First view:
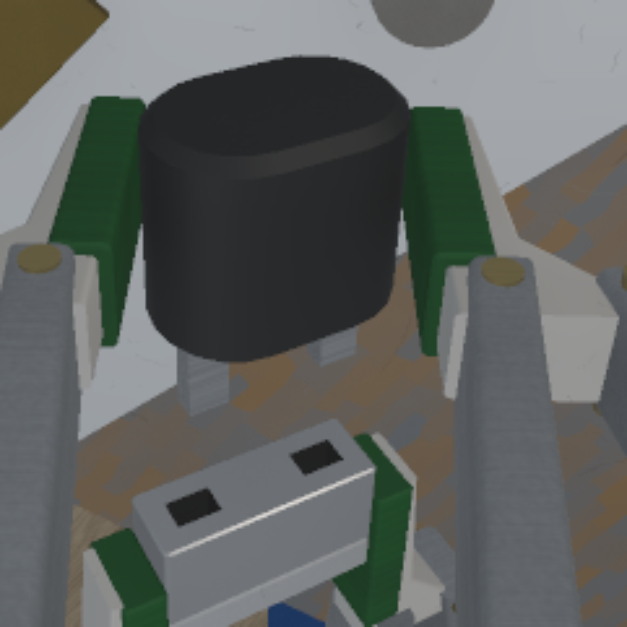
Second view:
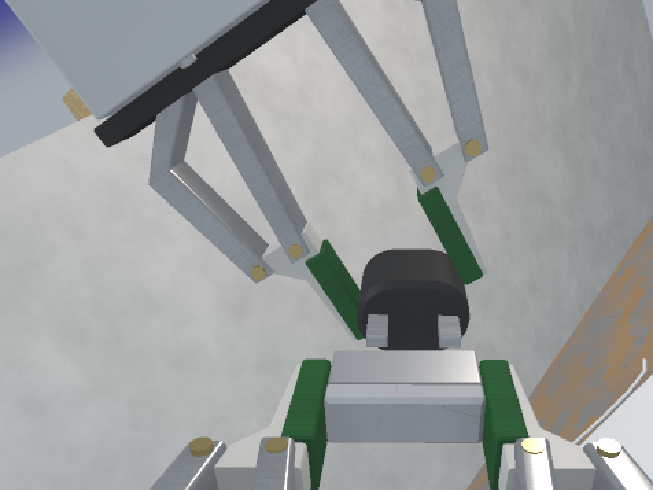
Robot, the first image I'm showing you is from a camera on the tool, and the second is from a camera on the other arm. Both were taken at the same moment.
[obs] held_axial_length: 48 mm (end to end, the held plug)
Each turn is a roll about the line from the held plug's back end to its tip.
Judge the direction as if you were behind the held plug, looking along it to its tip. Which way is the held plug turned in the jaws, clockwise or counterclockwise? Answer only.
Counterclockwise
